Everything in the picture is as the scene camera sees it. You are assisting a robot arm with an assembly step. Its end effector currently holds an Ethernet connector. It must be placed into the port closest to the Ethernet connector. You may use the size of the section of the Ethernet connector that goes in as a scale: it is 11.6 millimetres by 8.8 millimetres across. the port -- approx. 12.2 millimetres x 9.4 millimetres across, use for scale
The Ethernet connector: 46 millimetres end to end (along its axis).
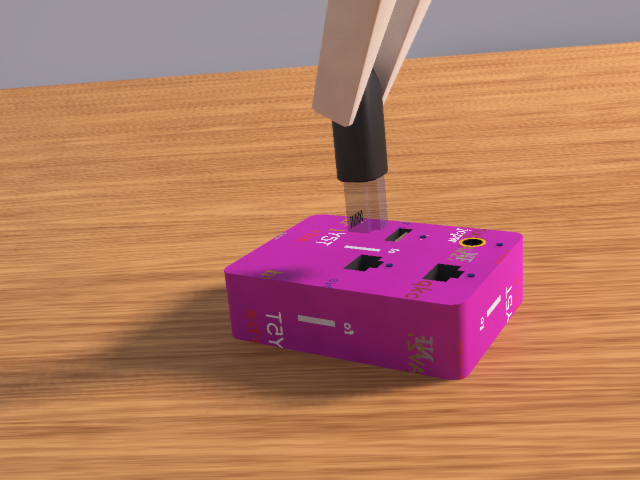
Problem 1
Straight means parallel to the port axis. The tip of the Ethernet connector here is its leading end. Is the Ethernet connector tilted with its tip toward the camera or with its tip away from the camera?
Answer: It's tilted 2° with its tip toward the camera.

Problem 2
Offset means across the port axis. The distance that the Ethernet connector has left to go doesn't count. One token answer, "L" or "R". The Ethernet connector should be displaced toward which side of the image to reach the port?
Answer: L

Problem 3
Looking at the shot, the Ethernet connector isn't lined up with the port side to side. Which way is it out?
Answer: Right

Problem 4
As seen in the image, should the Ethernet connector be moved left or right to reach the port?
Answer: Left

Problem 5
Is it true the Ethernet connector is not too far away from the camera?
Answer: Yes
